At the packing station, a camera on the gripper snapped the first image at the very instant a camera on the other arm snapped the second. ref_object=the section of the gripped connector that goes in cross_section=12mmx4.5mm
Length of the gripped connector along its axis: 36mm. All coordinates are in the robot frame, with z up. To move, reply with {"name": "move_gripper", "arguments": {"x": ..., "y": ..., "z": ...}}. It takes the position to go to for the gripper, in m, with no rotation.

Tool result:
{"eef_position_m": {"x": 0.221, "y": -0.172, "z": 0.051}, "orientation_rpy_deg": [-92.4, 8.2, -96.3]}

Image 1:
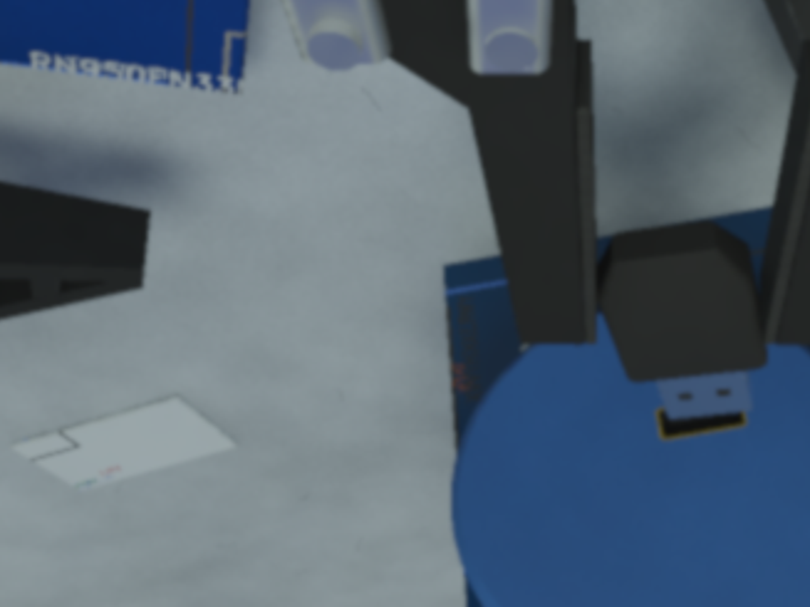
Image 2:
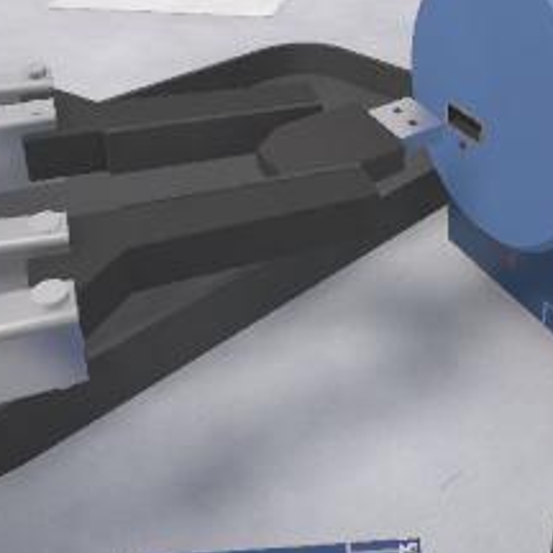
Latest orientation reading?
[-92.4, 8.2, -96.3]
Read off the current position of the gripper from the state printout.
{"x": 0.221, "y": -0.172, "z": 0.051}
